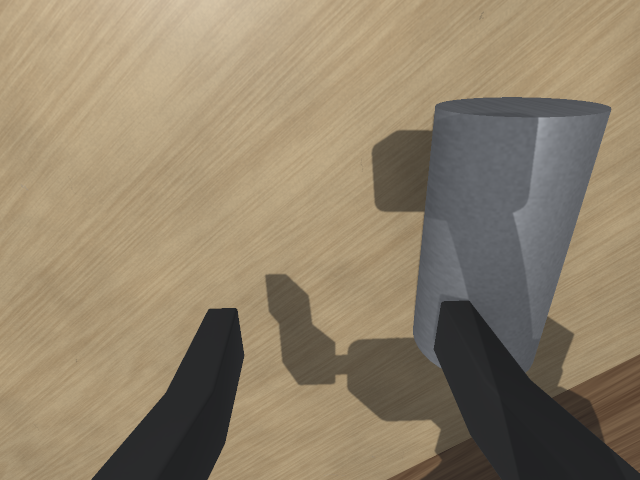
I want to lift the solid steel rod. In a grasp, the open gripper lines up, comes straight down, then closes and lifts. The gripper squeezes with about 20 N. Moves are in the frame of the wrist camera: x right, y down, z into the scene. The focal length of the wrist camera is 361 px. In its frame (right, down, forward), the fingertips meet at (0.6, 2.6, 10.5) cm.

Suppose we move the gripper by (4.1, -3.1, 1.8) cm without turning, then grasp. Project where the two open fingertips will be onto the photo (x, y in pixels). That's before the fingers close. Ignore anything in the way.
(372, 229) and (538, 224)

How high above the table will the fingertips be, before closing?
0.9 cm

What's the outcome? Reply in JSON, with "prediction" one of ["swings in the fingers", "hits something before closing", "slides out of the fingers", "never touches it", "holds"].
{"prediction": "holds"}
